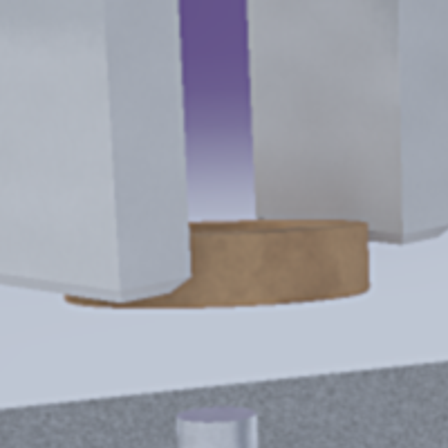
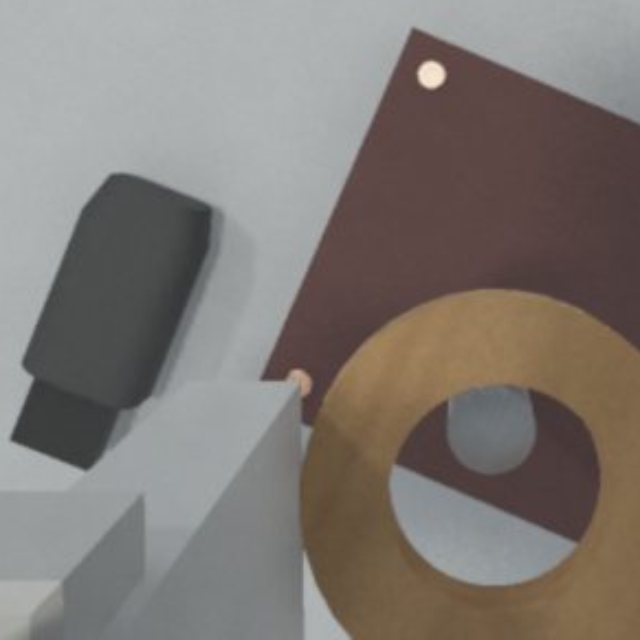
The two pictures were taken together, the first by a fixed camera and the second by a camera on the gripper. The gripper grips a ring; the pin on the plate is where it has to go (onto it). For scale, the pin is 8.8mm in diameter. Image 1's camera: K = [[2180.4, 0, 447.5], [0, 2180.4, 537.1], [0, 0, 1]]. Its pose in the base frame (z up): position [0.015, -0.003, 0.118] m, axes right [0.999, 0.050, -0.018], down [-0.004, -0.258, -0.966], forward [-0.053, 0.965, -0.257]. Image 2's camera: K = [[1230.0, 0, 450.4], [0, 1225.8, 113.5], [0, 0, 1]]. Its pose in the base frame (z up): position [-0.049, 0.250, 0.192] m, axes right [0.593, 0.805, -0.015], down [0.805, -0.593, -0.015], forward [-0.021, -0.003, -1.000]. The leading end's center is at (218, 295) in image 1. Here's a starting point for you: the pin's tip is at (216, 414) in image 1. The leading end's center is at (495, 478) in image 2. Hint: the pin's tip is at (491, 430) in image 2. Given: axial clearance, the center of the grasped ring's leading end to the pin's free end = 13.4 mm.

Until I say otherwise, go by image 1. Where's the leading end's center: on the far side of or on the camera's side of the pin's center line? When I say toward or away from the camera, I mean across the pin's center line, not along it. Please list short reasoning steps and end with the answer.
Image 1: leading end at (218, 295), pin at (216, 414)
Image 2: leading end at (495, 478), pin at (491, 430)
Let g be the gap along the axis, d the offset away from image 1's camera, and s the offset to the right in image 1
s ≈ 0.8 mm
In image 1 it looks 13.0 mm out along the axis: 0.98 g + 0.2 d = 13.0
In image 2 it looks 0.0 mm across the axis (right is positive): 0.75 d + 0.66 s = 0.0
Solving: g = 13.4 mm, d = -0.7 mm
Answer: camera's side
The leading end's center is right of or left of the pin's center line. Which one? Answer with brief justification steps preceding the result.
Leading end at (218, 295), pin at (216, 414)
Gap along the axis ≈ 13.4 mm
Pushed straight on, it lands at (223, 415)
Its miss has a component of 7.1 px right
Scale that way ≈ 9.02 px/mm
Offset = 7.1 / 9.02 = 0.8 mm
Answer: right
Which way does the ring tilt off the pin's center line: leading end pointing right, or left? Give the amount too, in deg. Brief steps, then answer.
Leading end at (218, 295)
10 mm back along its center line: (213, 203)
If it were straight, that would be at (214, 203)
The difference has a component of 0.2 px left
At about 9.25 px/mm, that's 0.2 / 9.25 = 0.0 mm
Its rear end leans asin(0.0 / 10) = 0° that way
Answer: 0°
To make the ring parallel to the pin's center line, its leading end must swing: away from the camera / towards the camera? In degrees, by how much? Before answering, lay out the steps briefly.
If it were straight, the ring would be seen about 82° from end-on
It's seen about 86° from end-on
Its rear end leans 86 - 82 = 4° away from the camera, so its leading end points towards the camera
Answer: 4° away
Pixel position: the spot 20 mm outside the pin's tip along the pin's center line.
(208, 235)
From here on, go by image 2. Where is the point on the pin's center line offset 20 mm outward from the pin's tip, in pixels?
(495, 488)
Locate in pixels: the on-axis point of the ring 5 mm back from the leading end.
(499, 491)
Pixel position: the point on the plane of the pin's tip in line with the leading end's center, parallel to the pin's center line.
(492, 440)
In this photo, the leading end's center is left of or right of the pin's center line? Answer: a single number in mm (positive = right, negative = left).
0.1
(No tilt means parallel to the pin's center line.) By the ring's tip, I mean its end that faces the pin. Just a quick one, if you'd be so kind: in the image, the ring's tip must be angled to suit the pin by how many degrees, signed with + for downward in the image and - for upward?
-3°
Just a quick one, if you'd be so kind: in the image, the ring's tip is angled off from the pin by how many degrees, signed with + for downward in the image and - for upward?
+3°
